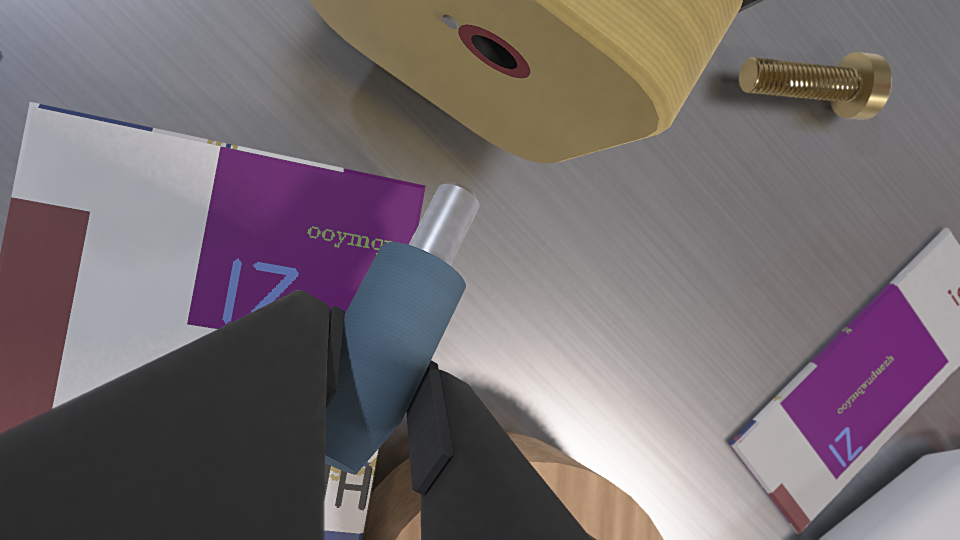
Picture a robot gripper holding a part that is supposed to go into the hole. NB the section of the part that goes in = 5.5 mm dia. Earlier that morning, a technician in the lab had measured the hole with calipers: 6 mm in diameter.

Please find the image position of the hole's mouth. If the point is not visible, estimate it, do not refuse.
[494, 52]
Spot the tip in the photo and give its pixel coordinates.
[461, 191]
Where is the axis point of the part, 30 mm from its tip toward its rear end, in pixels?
[348, 415]
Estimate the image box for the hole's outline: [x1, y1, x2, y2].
[471, 34, 517, 68]
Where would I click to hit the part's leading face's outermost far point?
[458, 197]
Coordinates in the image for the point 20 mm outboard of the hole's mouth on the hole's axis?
[397, 203]
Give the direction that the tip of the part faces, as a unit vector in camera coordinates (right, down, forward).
[0.40, -0.84, 0.36]
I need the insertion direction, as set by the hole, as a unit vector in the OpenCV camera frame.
[0.52, -0.85, 0.13]
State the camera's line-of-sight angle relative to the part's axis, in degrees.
65 degrees
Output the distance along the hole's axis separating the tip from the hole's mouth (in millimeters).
13 mm
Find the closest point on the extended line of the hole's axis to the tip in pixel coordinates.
[432, 150]
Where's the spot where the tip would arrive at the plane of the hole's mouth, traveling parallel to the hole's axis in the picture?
[516, 103]
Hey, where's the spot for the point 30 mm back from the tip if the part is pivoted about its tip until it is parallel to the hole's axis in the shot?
[327, 406]
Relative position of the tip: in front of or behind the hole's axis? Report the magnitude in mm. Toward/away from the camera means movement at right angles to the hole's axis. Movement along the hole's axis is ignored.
behind, 11 mm
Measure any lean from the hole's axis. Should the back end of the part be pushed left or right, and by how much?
Left, 4°
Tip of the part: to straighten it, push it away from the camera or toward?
Toward
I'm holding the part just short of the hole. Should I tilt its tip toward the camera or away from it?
Toward the camera.
